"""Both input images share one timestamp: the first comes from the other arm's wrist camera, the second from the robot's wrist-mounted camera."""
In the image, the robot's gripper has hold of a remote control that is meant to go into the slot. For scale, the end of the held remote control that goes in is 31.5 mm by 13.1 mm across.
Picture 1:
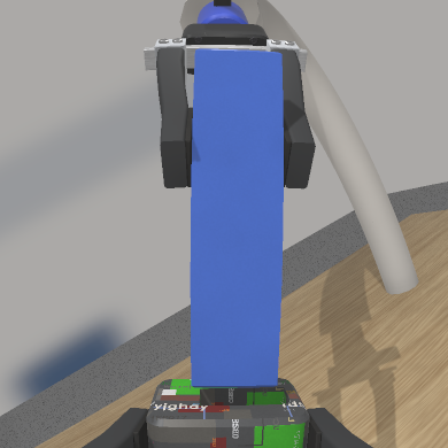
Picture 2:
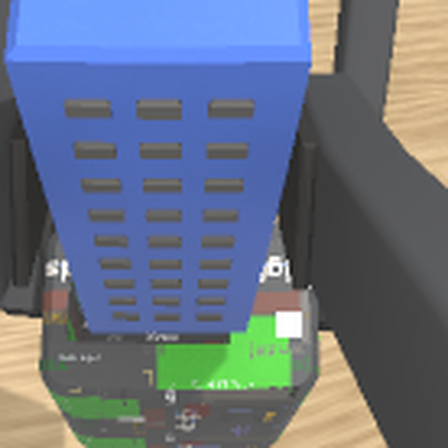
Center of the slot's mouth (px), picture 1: (244, 396)
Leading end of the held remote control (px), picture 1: (233, 382)
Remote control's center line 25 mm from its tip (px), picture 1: (234, 318)
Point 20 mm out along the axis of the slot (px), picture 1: (245, 347)
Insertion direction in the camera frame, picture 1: [-0.01, 0.99, 0.16]
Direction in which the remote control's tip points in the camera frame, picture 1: [-0.01, 0.99, 0.14]
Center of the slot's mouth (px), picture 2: (149, 308)
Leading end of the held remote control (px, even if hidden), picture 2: (168, 304)
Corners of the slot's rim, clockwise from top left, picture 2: (70, 272), (230, 274), (230, 343), (66, 341)
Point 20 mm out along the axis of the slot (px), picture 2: (147, 282)
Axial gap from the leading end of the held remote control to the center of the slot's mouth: 5.7 mm
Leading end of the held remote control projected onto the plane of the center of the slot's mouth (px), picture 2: (168, 311)
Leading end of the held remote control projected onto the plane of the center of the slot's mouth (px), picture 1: (233, 395)
